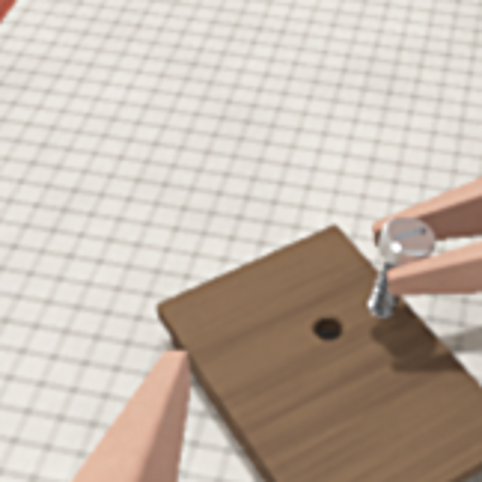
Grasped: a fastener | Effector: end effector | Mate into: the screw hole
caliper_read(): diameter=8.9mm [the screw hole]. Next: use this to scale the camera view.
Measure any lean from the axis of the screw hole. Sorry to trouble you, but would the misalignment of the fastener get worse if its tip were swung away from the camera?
No
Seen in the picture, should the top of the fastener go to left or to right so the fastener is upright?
left
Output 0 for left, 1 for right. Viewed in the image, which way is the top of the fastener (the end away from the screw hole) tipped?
1
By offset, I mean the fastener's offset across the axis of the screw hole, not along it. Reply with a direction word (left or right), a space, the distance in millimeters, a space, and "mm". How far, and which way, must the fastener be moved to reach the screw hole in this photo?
left 15 mm
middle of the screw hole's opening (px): [328, 327]
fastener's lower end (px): [381, 308]
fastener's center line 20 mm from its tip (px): [399, 262]
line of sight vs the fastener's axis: 44°
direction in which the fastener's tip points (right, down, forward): [-0.21, 0.70, 0.69]
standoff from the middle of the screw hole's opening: 11 mm
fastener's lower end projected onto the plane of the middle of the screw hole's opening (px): [378, 330]
